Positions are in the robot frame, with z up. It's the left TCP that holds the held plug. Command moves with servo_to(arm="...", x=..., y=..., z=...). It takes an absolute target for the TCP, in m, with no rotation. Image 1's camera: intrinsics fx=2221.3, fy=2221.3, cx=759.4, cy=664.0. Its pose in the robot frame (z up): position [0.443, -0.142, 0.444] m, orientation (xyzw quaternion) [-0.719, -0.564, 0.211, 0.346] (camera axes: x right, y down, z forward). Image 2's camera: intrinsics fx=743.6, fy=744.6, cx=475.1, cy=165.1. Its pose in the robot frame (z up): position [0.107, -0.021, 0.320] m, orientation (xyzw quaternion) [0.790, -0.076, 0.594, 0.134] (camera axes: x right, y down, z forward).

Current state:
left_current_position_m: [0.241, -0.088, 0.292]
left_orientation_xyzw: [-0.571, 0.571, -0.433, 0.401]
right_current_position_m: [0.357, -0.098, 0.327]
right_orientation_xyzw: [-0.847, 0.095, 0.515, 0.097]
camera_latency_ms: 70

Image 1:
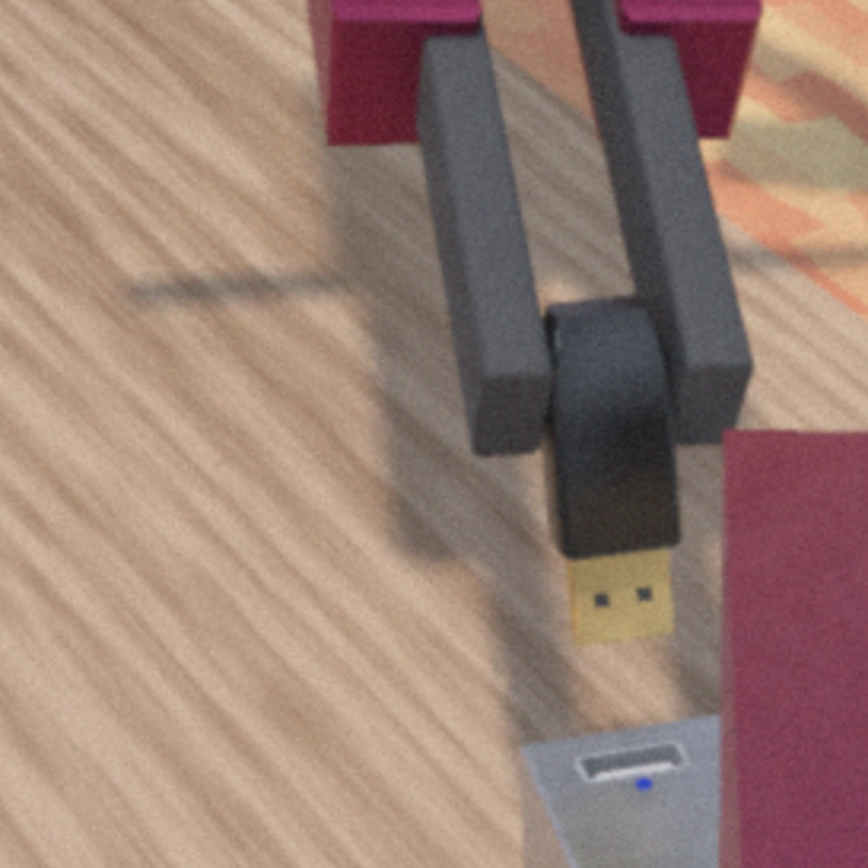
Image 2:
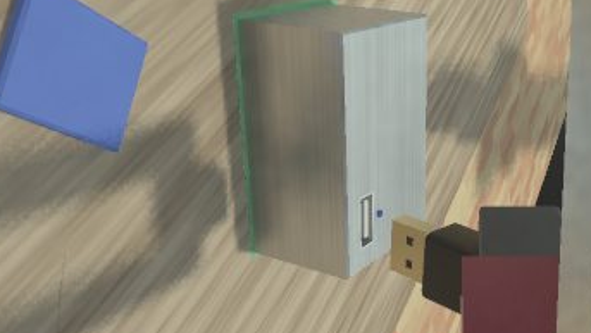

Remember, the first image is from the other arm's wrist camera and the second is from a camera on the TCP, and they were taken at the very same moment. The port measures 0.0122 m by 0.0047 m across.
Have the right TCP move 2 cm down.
servo_to(arm="right", x=0.357, y=-0.098, z=0.307)
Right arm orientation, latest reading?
[-0.847, 0.095, 0.515, 0.097]
